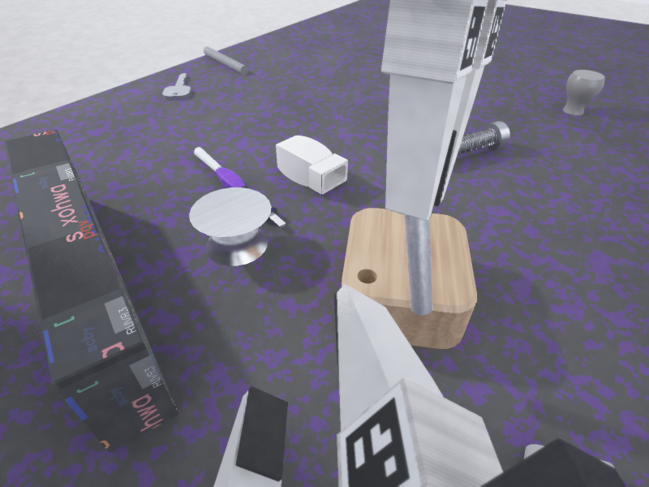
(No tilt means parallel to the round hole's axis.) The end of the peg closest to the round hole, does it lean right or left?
It leans right.
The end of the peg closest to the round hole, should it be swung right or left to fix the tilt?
It should be swung left.
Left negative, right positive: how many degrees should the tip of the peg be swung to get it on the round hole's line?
-12°
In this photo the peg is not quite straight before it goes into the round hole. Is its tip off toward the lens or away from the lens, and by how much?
Toward the lens, 11°
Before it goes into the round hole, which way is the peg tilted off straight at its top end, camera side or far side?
Far side
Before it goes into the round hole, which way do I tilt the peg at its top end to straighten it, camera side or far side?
Camera side
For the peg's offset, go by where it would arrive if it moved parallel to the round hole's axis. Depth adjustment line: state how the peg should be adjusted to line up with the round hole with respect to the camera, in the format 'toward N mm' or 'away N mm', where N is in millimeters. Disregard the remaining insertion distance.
away 15.3 mm
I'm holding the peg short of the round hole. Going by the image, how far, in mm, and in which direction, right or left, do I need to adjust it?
22.3 mm, left
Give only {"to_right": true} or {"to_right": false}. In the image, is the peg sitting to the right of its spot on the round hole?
{"to_right": true}
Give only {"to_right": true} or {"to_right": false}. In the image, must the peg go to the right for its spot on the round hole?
{"to_right": false}
